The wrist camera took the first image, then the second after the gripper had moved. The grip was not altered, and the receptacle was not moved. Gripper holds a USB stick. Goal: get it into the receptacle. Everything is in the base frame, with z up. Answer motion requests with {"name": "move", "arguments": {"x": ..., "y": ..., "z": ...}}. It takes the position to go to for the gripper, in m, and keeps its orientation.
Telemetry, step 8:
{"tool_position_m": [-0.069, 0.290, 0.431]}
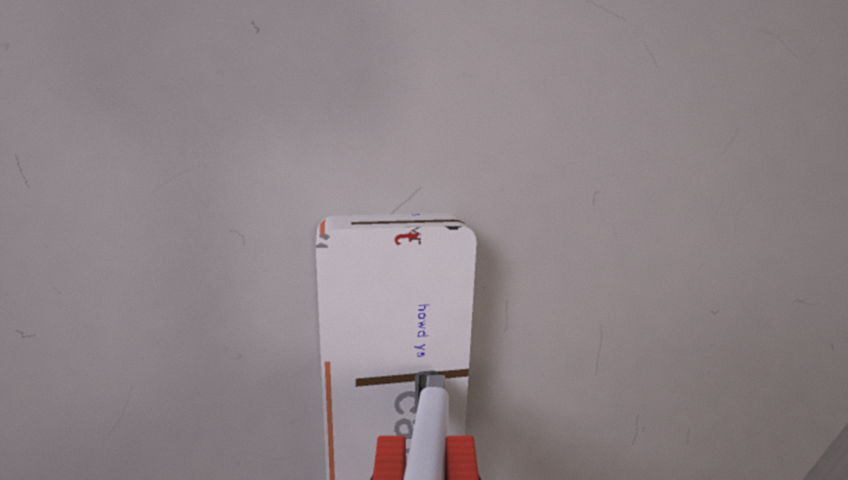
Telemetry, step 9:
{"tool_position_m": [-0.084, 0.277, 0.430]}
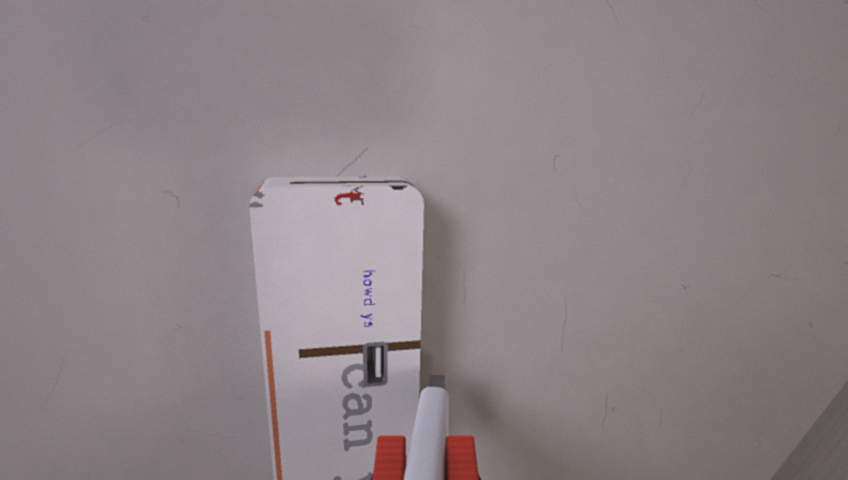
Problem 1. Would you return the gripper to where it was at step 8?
{"name": "move", "arguments": {"x": -0.069, "y": 0.290, "z": 0.431}}
